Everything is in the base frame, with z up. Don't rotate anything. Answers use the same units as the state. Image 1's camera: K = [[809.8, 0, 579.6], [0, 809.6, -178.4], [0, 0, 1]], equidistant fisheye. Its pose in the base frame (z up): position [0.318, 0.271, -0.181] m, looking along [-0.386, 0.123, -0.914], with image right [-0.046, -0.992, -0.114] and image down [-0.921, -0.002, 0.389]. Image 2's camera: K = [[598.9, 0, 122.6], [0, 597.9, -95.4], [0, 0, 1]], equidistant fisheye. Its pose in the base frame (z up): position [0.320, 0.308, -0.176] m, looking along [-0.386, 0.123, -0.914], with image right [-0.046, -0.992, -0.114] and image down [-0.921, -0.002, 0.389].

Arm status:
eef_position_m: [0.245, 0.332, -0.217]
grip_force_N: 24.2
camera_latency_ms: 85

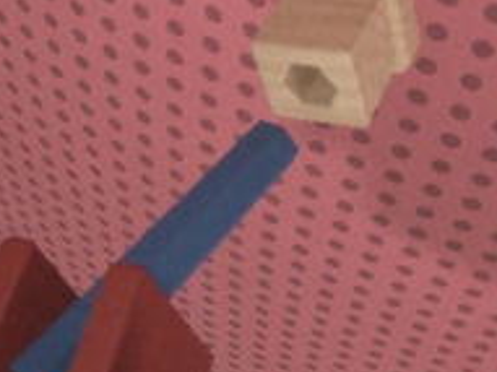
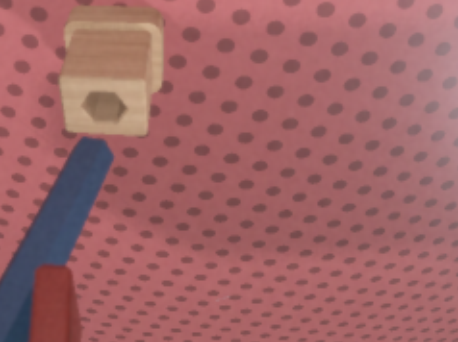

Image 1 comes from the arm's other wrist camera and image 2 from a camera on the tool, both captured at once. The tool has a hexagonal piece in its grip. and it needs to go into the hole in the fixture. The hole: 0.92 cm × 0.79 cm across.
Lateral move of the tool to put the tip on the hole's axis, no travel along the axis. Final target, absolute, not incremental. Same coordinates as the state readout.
[0.245, 0.332, -0.217]

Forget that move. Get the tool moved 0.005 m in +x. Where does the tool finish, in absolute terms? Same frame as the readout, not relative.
[0.250, 0.332, -0.217]
